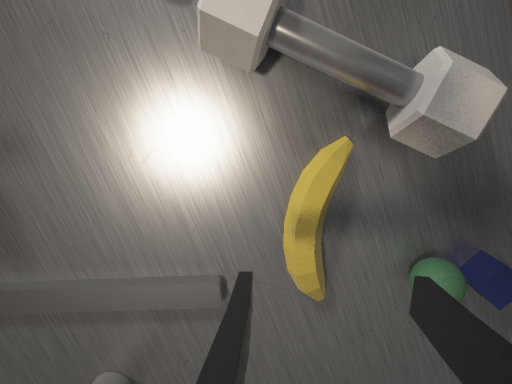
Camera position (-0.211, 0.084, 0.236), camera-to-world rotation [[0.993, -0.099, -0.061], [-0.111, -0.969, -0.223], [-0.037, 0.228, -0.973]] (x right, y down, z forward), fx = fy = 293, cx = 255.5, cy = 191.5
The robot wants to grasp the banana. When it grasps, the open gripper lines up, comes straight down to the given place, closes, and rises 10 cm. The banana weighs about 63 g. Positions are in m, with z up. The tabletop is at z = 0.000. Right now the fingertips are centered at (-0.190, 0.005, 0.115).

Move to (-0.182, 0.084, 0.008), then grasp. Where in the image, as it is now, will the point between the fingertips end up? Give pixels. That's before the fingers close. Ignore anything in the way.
(305, 118)

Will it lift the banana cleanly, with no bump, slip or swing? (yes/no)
no

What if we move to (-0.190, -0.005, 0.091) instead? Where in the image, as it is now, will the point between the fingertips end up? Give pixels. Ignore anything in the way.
(322, 285)

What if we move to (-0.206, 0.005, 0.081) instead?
(289, 261)
